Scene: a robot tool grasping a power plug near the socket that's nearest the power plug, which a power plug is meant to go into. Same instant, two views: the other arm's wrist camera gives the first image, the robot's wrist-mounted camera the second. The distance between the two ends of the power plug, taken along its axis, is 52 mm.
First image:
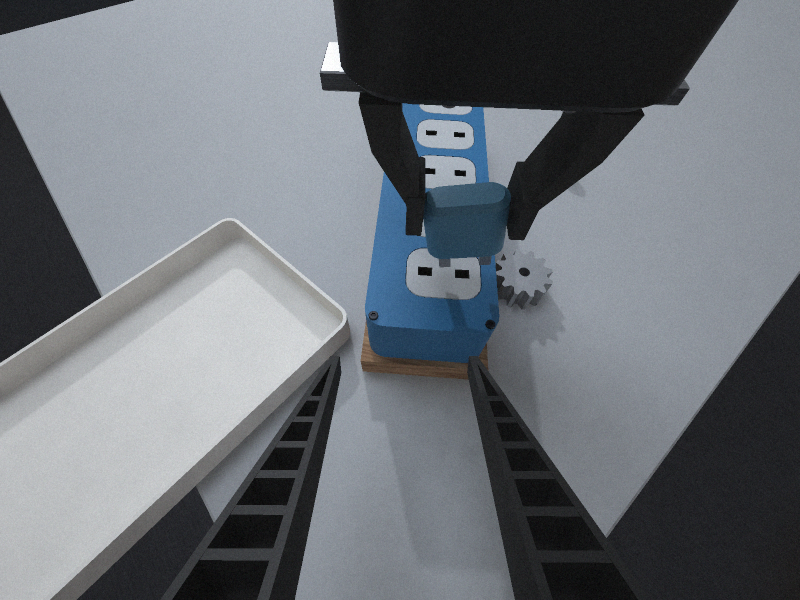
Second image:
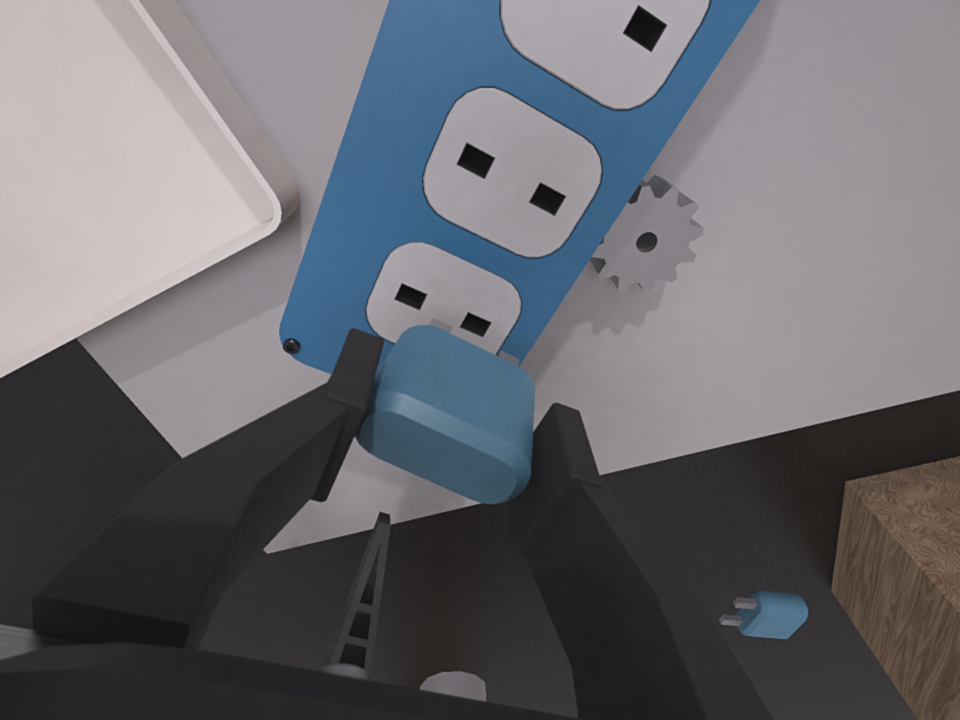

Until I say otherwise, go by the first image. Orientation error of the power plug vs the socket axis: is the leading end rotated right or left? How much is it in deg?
9° right
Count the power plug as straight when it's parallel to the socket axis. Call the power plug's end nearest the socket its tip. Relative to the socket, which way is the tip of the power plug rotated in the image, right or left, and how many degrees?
Right, 9 degrees
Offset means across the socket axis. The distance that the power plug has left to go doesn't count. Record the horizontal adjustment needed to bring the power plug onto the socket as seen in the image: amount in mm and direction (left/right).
10 mm left
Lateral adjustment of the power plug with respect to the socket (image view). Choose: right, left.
Left
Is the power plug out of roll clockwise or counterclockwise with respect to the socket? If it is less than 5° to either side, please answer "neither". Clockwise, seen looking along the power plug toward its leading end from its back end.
neither
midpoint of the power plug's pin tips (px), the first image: [464, 263]
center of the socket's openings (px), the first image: [443, 272]
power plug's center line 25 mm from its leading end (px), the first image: [464, 234]
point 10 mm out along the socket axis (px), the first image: [445, 262]
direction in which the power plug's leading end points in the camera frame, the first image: [0.15, 0.50, 0.85]
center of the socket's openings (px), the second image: [443, 311]
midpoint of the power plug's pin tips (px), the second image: [474, 343]
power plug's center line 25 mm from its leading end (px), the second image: [460, 388]
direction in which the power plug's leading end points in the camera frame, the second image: [0.12, -0.47, 0.87]
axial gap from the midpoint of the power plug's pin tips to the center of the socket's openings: 11 mm
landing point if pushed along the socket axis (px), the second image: [473, 325]
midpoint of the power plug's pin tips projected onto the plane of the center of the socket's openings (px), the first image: [461, 274]
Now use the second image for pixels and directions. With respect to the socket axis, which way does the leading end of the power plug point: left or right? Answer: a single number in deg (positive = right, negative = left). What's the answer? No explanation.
9
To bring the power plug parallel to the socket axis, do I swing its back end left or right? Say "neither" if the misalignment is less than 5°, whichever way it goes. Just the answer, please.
right
